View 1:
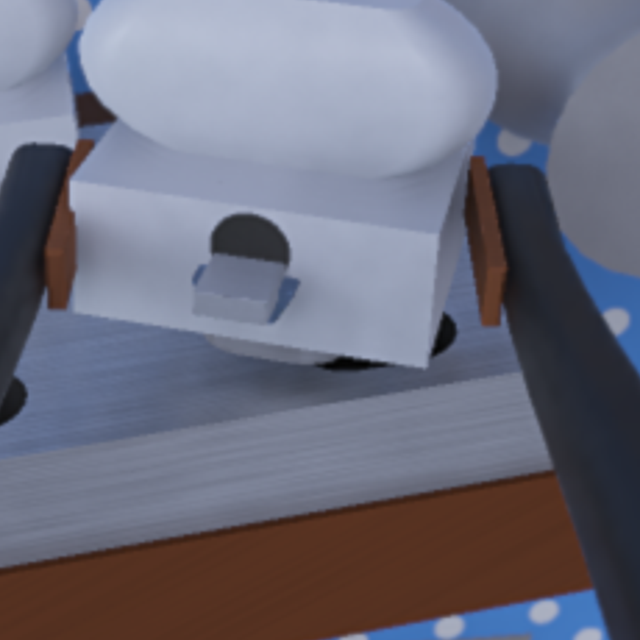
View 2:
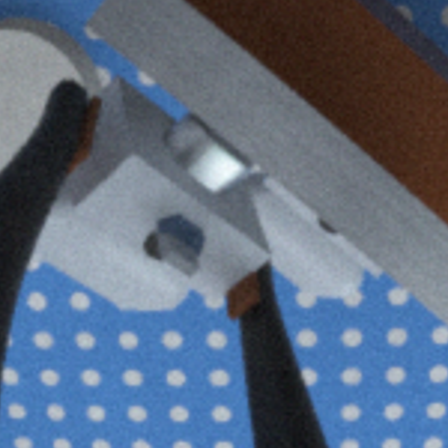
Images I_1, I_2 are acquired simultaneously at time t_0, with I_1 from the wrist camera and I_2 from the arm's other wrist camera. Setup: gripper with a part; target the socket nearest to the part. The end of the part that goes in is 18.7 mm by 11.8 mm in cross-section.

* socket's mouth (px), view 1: [377, 336]
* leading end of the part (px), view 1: [276, 333]
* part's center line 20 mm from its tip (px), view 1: [282, 184]
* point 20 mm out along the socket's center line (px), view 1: [369, 193]
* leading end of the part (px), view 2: [224, 138]
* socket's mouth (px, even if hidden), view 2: [187, 87]
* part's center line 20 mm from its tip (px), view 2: [154, 199]
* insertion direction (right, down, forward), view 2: [0.63, -0.69, -0.36]
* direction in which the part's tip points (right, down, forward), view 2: [0.72, -0.60, -0.35]
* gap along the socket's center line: 3 mm
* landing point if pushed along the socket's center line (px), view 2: [234, 127]
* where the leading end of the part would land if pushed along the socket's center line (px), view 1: [279, 354]
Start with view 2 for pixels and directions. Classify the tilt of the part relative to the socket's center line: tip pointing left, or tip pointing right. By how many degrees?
7° right
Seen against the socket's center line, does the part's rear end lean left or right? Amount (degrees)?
7° left
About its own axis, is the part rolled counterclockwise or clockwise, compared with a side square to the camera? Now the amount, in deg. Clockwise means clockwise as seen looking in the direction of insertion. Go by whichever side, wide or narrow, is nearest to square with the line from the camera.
32° clockwise
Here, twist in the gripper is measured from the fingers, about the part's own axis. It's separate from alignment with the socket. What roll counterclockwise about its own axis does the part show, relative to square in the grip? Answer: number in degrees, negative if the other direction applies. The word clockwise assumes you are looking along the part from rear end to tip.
-13
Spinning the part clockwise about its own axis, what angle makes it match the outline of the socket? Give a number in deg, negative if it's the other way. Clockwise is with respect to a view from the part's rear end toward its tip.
-23
